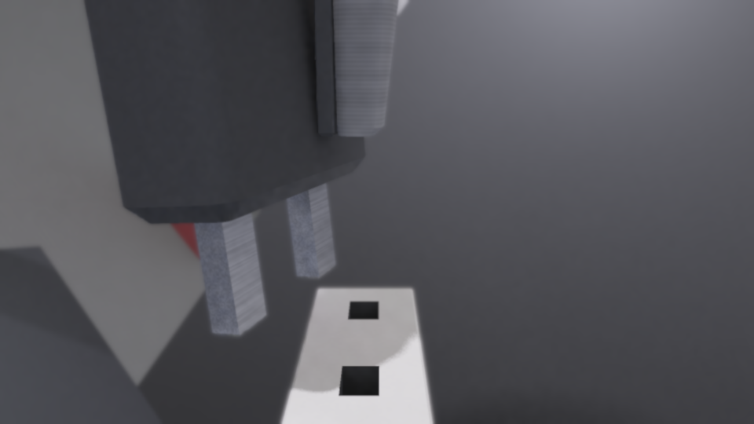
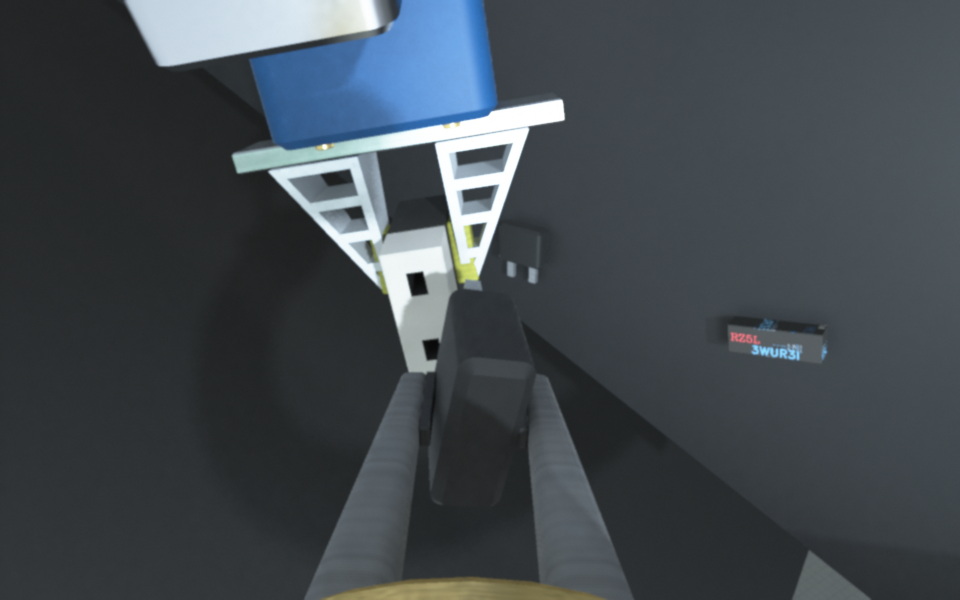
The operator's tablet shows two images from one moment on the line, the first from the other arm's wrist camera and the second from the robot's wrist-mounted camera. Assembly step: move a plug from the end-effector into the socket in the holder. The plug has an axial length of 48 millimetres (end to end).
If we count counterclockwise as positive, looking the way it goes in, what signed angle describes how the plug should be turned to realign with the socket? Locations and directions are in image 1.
20°
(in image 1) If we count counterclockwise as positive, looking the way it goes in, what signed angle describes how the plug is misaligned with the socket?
-20°
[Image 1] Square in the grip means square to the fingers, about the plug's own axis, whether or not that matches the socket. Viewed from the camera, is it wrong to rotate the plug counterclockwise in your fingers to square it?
No
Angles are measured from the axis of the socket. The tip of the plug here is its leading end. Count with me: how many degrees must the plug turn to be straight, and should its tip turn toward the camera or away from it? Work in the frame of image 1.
4 degrees, away from the camera.
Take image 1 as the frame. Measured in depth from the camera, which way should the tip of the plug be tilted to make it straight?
Away from the camera
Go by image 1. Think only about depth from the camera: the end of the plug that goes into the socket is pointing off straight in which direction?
Toward the camera
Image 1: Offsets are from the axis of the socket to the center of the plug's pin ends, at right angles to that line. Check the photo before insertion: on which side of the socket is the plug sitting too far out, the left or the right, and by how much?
The left, 11.3 mm
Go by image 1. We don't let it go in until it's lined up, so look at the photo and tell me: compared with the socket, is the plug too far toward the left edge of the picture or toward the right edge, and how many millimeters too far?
Toward the left edge, 11.3 mm
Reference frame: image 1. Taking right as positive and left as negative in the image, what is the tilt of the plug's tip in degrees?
5°
